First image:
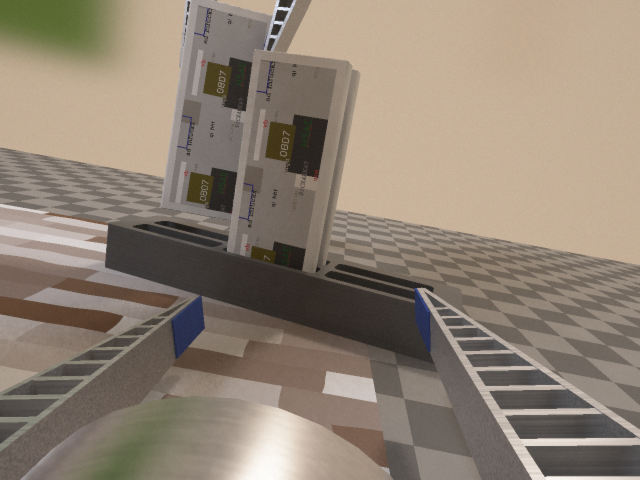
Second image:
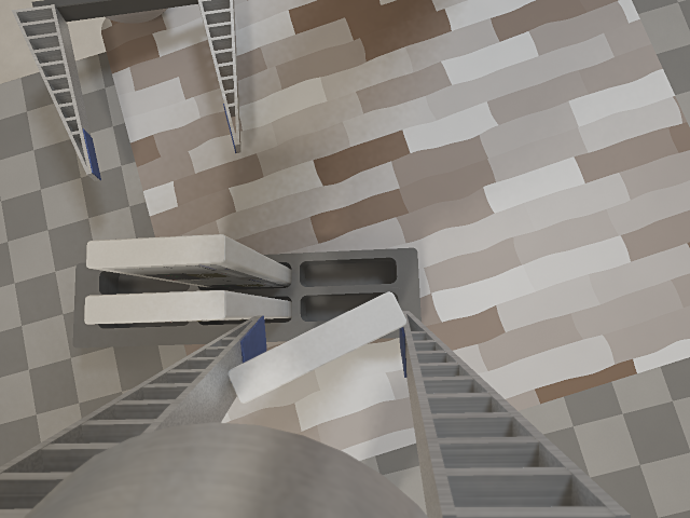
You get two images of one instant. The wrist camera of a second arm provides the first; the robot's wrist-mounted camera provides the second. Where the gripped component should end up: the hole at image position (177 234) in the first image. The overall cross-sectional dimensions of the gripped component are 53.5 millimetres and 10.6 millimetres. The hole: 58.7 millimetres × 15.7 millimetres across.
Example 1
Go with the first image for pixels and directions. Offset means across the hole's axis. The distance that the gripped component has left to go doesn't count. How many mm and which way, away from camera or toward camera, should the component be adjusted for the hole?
27.4 mm toward the camera.
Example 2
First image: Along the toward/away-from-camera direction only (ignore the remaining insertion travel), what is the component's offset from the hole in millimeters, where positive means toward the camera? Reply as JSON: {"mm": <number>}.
{"mm": -27.4}
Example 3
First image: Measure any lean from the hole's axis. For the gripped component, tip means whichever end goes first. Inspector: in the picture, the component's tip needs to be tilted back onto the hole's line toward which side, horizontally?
Right
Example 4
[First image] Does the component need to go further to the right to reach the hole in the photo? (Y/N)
N
